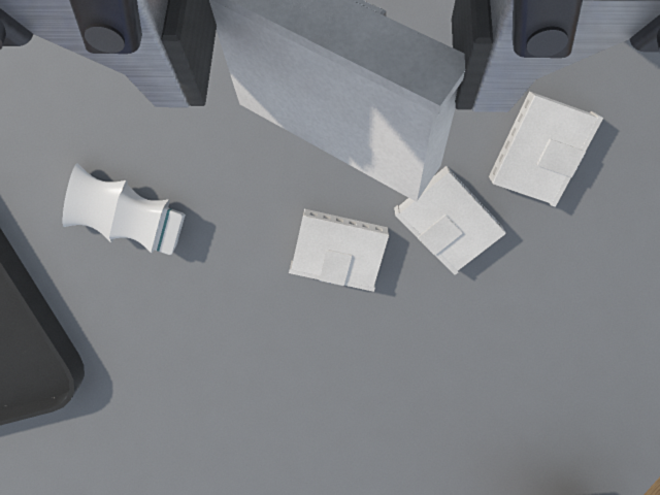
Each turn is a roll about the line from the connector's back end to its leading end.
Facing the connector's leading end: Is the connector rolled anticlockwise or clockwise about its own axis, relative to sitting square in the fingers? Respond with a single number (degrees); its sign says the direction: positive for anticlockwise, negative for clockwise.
31
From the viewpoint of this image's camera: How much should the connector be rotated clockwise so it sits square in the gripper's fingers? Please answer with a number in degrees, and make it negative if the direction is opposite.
-31
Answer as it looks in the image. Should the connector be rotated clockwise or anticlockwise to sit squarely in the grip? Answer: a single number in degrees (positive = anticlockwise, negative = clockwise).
31
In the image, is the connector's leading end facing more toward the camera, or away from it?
away
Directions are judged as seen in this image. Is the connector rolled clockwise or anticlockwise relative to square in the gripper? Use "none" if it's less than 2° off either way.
clockwise
